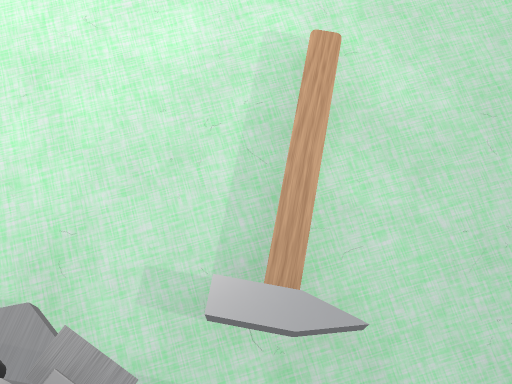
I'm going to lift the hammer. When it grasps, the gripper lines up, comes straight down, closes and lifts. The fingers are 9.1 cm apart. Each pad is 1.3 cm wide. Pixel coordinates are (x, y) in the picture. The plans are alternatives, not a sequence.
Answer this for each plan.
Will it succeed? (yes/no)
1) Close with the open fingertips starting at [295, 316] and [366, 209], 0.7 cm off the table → no
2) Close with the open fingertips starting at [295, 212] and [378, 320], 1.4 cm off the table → no
